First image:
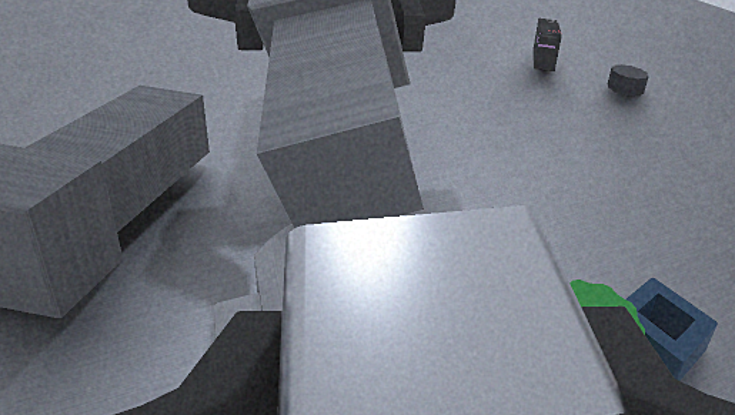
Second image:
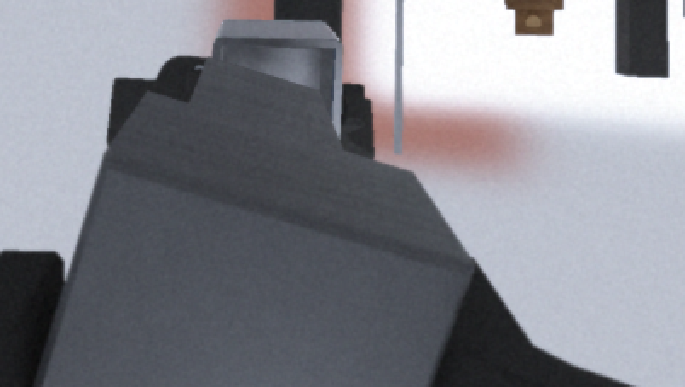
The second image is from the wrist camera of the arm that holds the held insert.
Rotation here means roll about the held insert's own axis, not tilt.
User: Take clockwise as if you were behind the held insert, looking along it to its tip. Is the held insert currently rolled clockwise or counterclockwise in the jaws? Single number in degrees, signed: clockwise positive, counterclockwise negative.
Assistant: 16
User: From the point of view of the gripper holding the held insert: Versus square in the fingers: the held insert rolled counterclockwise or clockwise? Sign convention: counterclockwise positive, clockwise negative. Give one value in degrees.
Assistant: -16
